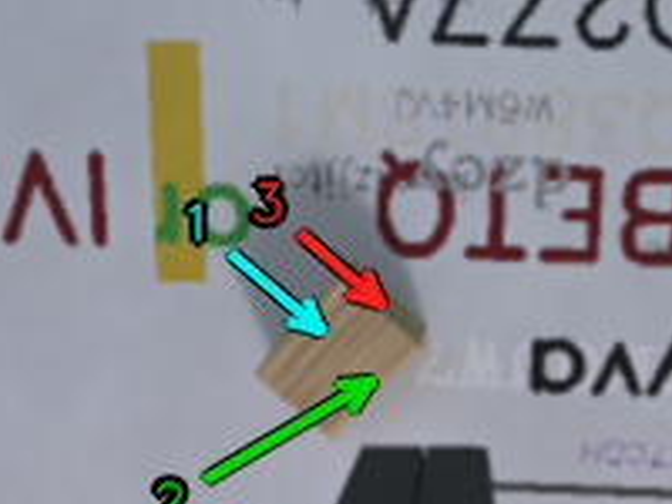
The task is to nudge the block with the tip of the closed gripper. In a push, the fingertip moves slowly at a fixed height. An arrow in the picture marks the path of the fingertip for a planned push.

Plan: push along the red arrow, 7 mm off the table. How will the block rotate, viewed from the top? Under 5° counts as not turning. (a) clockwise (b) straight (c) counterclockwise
a
